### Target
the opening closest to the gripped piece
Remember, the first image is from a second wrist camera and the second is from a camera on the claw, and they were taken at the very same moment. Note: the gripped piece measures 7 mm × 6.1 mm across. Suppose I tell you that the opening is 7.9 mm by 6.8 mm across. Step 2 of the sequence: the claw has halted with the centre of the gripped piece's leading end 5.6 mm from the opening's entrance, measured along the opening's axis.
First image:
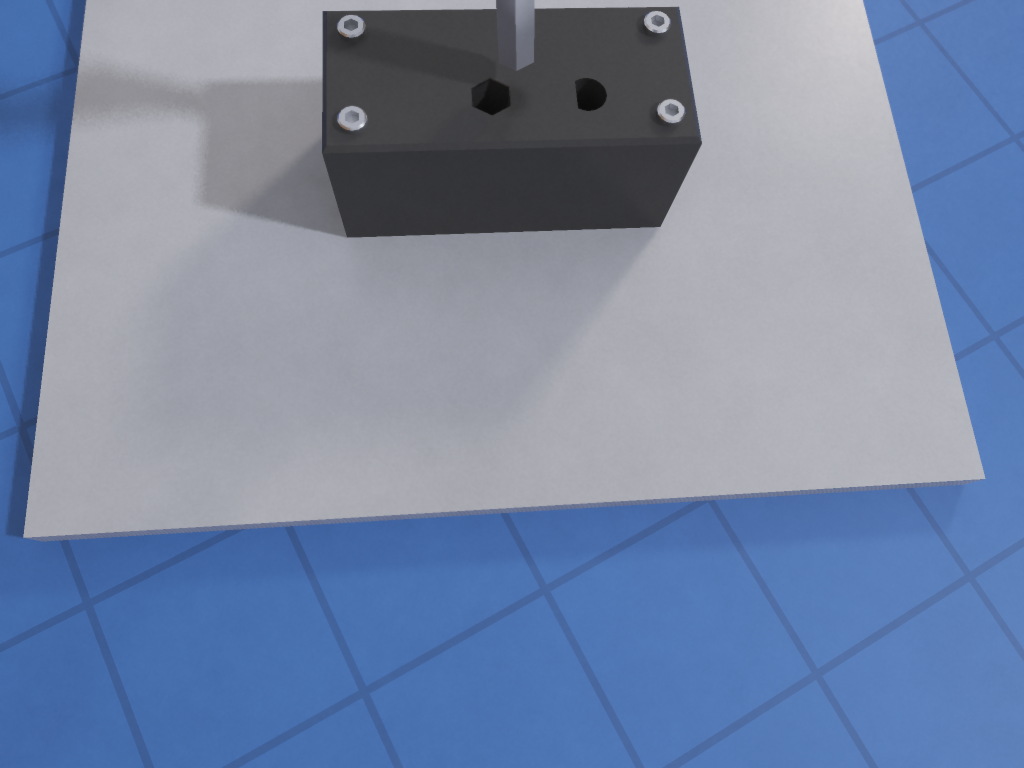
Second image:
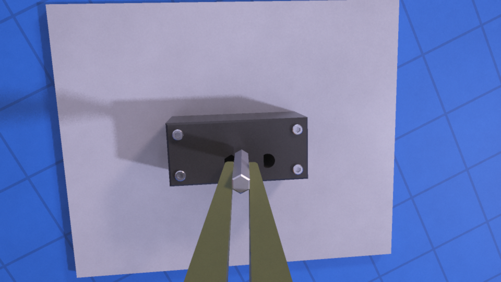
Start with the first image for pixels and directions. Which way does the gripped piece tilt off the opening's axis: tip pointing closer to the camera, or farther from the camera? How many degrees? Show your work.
Tip at (516, 56)
10 mm back along its center line: (515, 12)
If it were straight, that would be at (520, 12)
The difference has a component of 0.5 px farther from the camera
At about 4.97 px/mm, that's 0.5 / 4.97 = 0.1 mm
Its tail end leans asin(0.1 / 10) = 1° that way, so its tip points closer to the camera
Answer: 1° closer

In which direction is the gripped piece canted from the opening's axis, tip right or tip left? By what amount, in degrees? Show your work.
Tip at (516, 56)
10 mm back along its center line: (515, 12)
If it were straight, that would be at (520, 12)
The difference has a component of 5.0 px left
At about 6.17 px/mm, that's 5.0 / 6.17 = 0.8 mm
Its tail end leans asin(0.8 / 10) = 5° that way, so its tip points right
Answer: 5° right

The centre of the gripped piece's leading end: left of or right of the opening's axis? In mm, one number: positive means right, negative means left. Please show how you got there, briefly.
Tip at (516, 56), opening at (490, 96)
Gap along the axis ≈ 5.6 mm
Pushed straight in, it lands at (514, 77)
Its miss has a component of 21.8 px right
Scale that way ≈ 5.54 px/mm
Offset = 21.8 / 5.54 = 3.9 mm
Answer: 3.9

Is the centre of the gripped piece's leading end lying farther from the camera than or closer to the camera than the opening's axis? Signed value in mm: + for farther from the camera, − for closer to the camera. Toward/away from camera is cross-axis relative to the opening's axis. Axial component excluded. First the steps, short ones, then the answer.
The first image: tip at (516, 56), opening at (490, 96)
The second image: tip at (241, 156), opening at (231, 162)
Let g be the gap along the axis, d the offset away from the first image's camera, and s the offset to the right in the first image
s ≈ 3.9 mm
In the first image it looks 6.8 mm out along the axis: 0.62 g + 0.79 d - 0.02 s = 6.8
In the second image it looks -1.6 mm out along the axis: 0.23 g - 0.93 d + 0.3 s = -1.6
Solving: g = 5.5 mm, d = 4.4 mm
Answer: 4.4
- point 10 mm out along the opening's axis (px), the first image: (493, 57)
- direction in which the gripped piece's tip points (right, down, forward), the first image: [0.02, 0.32, 0.95]
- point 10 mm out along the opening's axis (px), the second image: (232, 167)
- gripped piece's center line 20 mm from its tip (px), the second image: (241, 165)
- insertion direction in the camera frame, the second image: [-0.10, -0.17, 0.98]
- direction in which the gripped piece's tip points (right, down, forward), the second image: [-0.02, -0.15, 0.99]
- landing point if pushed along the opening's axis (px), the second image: (240, 154)
